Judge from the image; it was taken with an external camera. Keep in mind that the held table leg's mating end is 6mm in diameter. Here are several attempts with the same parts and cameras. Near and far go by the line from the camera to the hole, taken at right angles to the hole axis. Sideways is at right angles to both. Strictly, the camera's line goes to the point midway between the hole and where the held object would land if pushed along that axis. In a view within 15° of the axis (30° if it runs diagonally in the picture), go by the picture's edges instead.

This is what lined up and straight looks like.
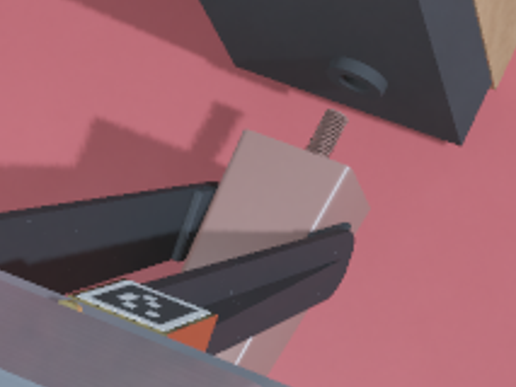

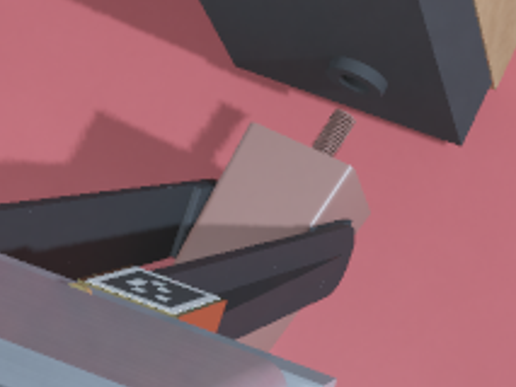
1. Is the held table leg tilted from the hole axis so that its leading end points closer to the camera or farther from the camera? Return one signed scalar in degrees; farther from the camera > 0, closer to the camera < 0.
+1
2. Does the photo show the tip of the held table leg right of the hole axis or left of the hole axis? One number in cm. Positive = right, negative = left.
+0.17
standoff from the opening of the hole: 0.80 cm

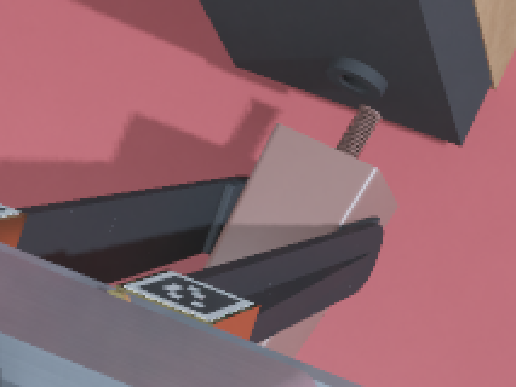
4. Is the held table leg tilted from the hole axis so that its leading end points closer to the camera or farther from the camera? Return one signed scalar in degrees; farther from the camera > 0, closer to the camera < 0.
-4
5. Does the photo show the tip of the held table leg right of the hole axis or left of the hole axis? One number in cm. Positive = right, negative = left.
+0.65
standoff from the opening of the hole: 0.43 cm

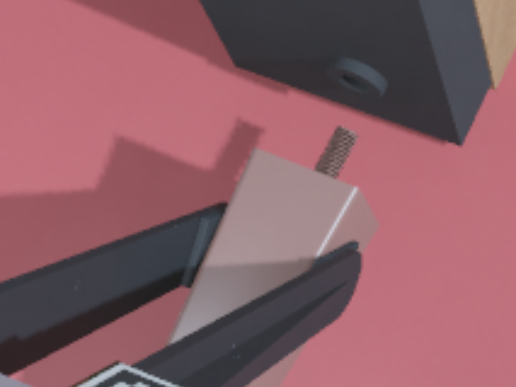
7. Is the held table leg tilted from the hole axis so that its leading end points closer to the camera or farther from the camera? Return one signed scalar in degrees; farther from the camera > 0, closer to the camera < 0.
-2
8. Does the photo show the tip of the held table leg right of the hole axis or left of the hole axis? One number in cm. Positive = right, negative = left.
+0.39
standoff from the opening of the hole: 1.01 cm

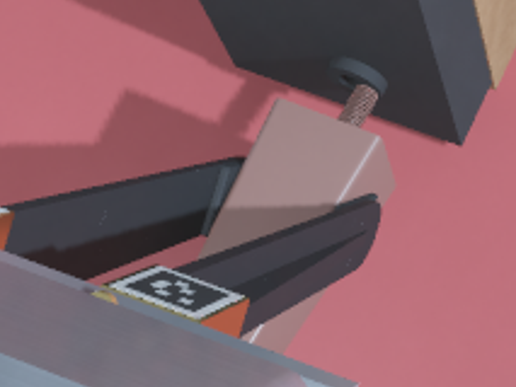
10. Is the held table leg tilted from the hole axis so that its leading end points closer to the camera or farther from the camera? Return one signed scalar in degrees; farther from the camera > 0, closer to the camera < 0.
+3
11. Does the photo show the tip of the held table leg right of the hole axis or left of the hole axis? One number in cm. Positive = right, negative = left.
+0.36
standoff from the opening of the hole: 0.03 cm

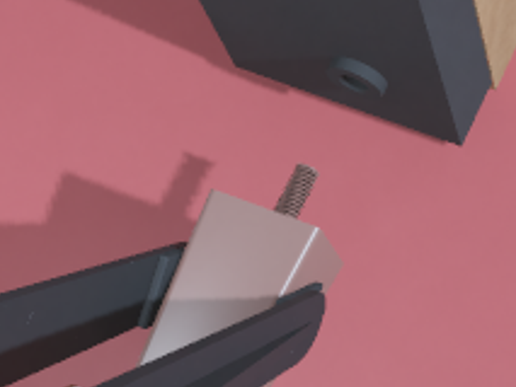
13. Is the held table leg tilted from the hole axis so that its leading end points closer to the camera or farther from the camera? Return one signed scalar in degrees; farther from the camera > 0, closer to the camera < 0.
-2
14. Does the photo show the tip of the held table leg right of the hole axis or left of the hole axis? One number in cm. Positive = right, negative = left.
-0.02
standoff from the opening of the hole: 2.23 cm

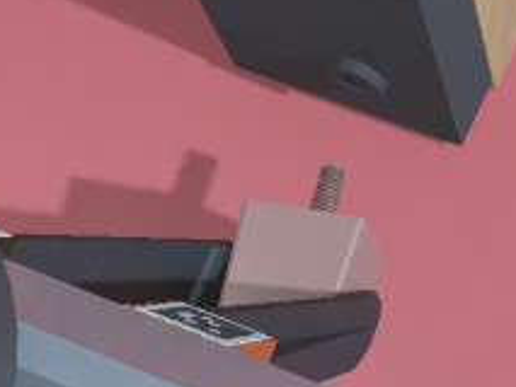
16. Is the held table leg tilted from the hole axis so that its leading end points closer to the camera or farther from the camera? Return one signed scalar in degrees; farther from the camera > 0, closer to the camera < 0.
+4
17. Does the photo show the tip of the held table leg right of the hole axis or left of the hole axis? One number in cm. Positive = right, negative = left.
+0.52
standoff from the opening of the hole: 2.19 cm
